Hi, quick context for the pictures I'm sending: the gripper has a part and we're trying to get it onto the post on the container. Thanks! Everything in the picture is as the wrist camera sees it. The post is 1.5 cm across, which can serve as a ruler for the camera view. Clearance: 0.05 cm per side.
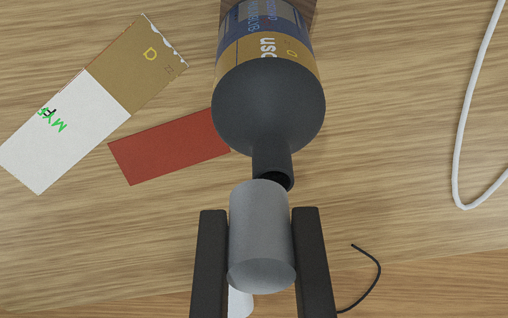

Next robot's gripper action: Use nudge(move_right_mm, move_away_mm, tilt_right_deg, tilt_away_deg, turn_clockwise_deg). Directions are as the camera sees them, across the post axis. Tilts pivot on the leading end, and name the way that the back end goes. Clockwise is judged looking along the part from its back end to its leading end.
nudge(5.5, -3.1, 0, 0, 0)
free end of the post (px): [273, 183]
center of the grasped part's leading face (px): [258, 198]
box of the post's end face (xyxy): [252, 168, 294, 197]
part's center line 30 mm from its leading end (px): [261, 275]
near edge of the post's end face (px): [272, 168]
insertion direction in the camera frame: [-0.02, -0.69, 0.72]
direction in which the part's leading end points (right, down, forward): [-0.02, -0.69, 0.72]
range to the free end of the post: 13.9 cm
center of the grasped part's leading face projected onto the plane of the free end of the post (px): [258, 189]
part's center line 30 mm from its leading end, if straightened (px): [261, 275]
